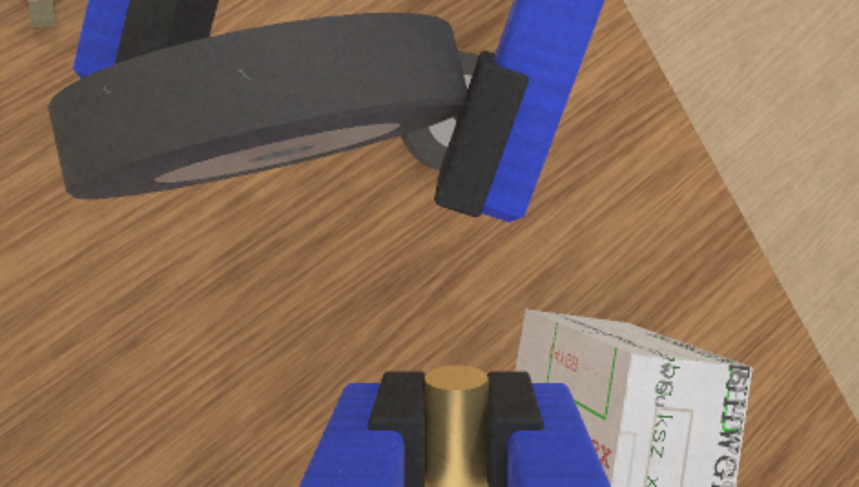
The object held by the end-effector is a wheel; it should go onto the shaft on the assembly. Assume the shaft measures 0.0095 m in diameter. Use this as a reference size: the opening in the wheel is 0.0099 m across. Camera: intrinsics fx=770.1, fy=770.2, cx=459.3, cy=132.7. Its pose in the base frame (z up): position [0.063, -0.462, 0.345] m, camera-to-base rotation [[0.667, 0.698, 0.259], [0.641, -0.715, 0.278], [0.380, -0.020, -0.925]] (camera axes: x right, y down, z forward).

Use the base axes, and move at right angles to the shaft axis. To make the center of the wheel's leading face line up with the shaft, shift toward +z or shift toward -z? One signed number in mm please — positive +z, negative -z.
8.6

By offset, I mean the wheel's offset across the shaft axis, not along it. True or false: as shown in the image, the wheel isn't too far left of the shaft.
False

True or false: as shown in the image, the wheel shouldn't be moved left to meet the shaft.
True

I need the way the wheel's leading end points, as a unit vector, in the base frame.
[0.82, -0.56, 0.13]

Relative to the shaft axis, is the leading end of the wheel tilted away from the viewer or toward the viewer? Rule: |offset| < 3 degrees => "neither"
toward

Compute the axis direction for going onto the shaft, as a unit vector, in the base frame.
[0.72, -0.69, -0.10]

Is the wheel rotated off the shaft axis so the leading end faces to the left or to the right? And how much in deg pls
right, 13 degrees

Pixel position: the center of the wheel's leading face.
[282, 153]

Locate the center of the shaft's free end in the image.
[456, 377]

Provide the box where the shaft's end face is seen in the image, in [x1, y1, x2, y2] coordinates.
[424, 365, 487, 390]

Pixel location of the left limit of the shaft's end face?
[424, 378]

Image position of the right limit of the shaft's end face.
[487, 375]

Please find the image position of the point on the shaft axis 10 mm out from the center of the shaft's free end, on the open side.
[456, 313]

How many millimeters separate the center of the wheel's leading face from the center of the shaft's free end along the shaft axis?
34.3 mm

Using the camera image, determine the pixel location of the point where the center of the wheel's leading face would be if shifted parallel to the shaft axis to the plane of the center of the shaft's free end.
[286, 380]

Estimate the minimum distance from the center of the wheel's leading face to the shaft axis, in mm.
25.5 mm
